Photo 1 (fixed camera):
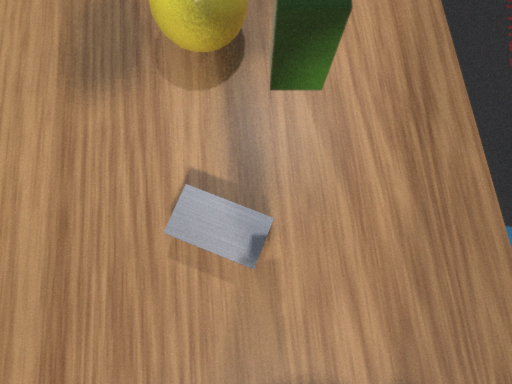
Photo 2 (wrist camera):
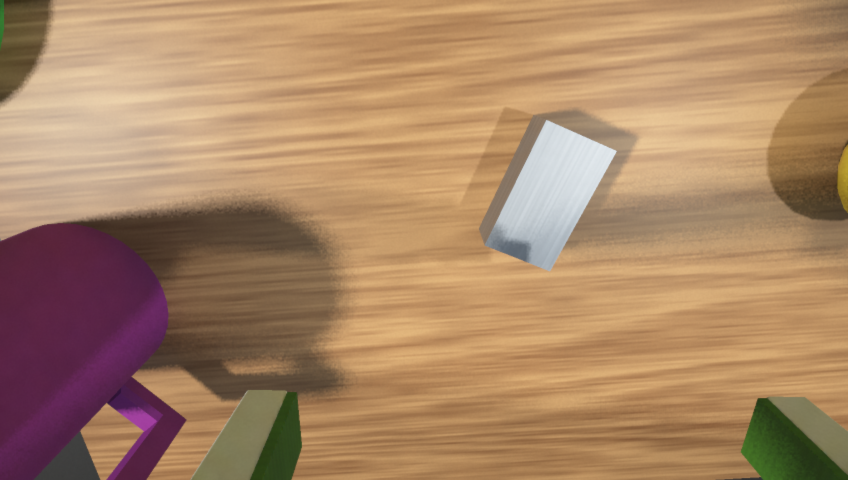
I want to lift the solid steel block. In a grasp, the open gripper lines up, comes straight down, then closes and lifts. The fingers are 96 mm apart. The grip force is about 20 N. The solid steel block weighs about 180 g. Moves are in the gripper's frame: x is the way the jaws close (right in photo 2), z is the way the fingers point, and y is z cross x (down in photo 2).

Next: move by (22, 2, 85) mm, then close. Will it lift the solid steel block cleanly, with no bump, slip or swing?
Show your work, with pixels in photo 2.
Open fingertips: (413, 269) and (659, 272)
Their height above the table: 9 mm
Way in: clear.
The fingers overlap it by 10 mm from their tips.
They meet a corner or a slope.
That's too steep for friction to hold.
Answer: No
